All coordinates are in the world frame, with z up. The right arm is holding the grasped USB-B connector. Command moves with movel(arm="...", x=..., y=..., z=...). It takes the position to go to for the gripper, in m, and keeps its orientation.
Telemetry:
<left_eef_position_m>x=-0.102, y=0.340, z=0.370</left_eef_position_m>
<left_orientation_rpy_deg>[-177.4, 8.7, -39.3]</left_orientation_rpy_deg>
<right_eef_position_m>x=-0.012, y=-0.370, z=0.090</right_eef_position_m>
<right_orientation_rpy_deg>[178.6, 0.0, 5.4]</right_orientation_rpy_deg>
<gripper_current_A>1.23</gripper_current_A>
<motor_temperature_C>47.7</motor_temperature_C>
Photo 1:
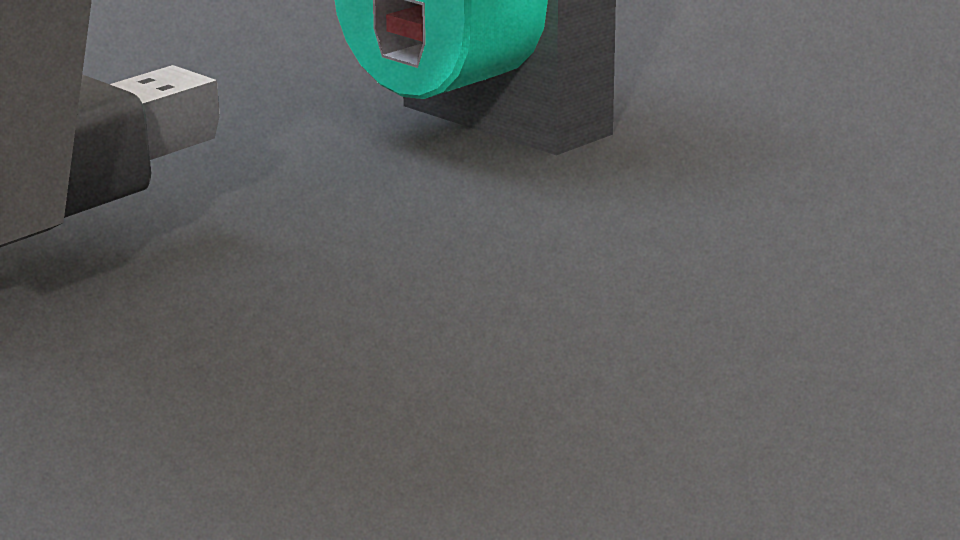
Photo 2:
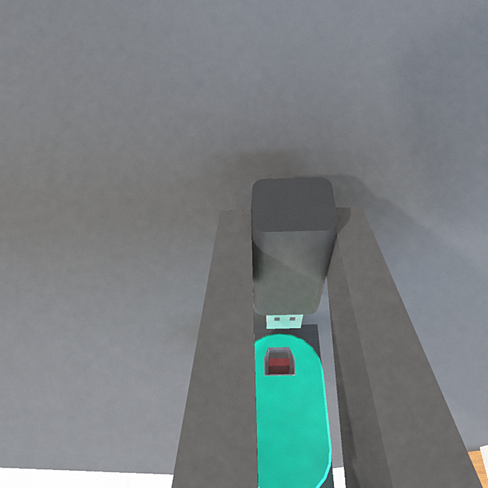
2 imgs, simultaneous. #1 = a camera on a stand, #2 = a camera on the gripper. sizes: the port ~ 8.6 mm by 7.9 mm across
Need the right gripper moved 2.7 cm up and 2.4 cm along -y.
movel(arm="right", x=-0.012, y=-0.394, z=0.117)
